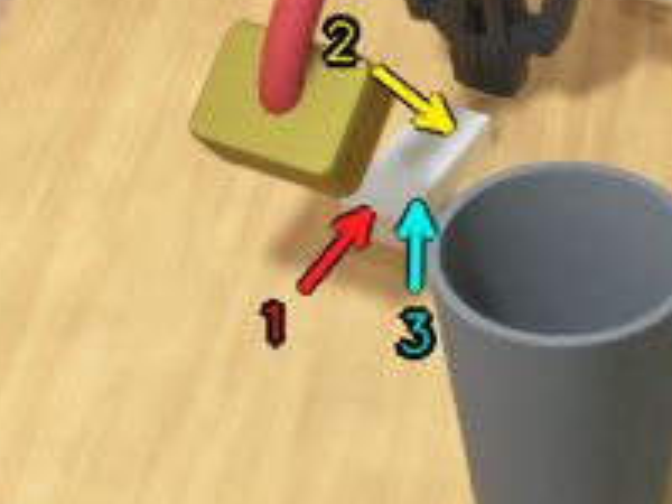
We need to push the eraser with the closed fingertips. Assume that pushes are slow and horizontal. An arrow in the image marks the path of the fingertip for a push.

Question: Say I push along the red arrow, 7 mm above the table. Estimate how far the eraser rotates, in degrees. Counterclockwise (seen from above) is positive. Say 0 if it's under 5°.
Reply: 0
